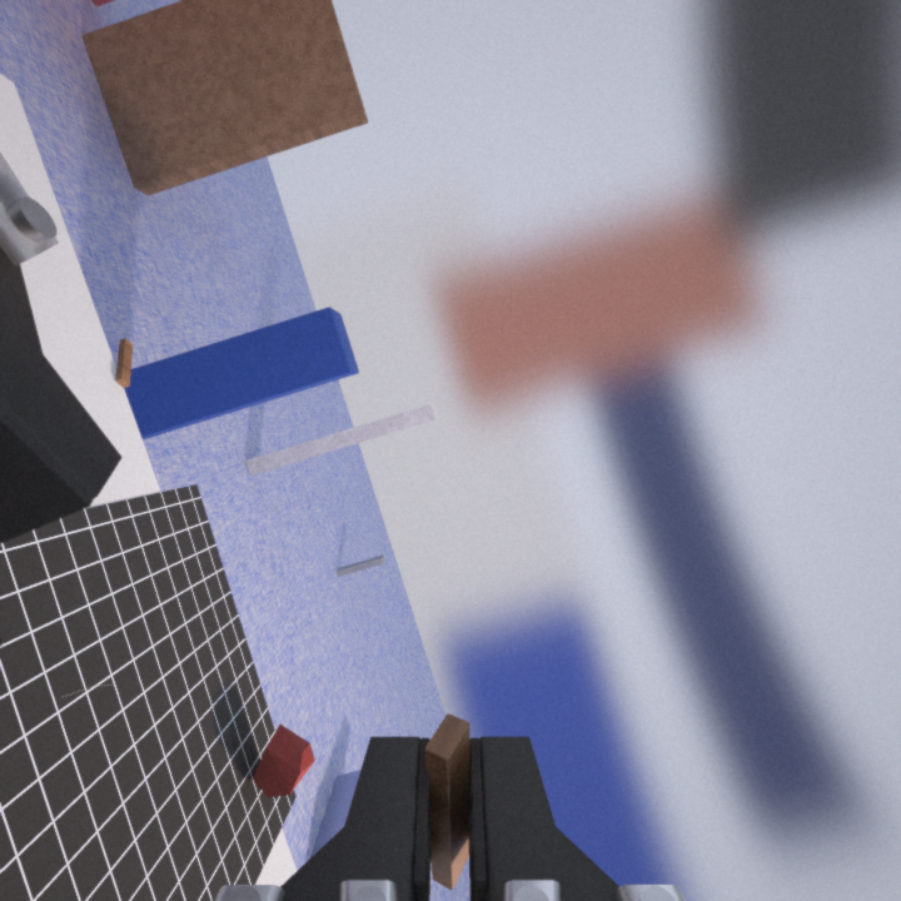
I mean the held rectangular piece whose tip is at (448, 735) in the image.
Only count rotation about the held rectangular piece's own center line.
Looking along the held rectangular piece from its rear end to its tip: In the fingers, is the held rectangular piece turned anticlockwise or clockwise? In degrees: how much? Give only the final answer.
Anticlockwise, 28.4 deg

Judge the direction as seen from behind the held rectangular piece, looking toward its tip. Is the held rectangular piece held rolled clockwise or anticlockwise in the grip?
Anticlockwise

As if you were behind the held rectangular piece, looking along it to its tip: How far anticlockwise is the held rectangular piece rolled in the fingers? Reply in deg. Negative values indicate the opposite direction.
28.4

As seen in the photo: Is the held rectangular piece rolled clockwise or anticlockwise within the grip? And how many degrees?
Clockwise, 28.4 deg
